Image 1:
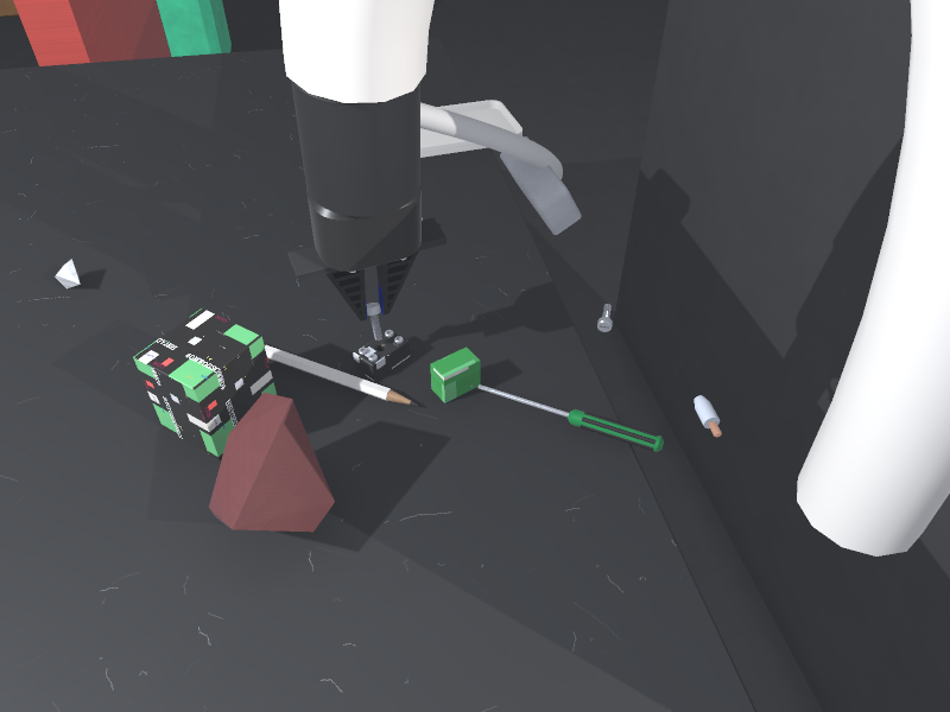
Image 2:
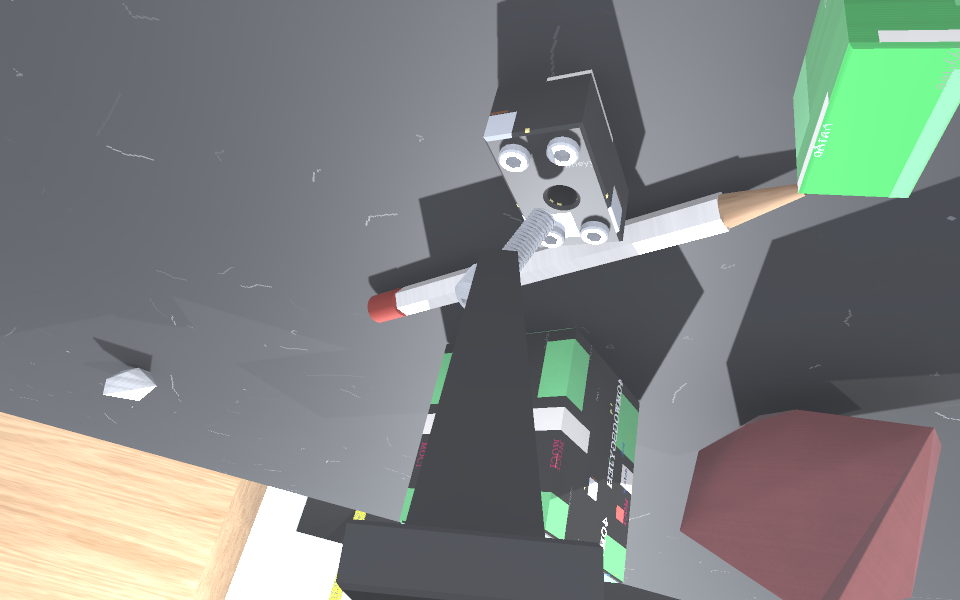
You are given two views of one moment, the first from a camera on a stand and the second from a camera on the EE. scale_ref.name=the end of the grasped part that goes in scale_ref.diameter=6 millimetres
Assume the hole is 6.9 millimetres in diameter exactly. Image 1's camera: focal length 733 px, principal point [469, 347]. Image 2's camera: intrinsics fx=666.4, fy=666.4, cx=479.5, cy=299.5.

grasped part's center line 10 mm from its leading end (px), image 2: [520, 248]
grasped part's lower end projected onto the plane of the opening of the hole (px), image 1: [379, 345]
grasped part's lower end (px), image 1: [378, 338]

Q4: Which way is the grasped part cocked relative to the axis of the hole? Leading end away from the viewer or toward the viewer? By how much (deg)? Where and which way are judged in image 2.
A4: 0°

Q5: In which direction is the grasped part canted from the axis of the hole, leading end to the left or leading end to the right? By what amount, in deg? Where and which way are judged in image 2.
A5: 21° right
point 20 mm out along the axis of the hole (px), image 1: [378, 327]
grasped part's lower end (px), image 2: [544, 217]
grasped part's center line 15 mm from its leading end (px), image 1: [374, 320]
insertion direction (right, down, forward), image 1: [0.00, 0.74, 0.67]
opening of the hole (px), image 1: [380, 347]
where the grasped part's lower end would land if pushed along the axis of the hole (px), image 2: [548, 195]
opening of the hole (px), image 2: [561, 198]
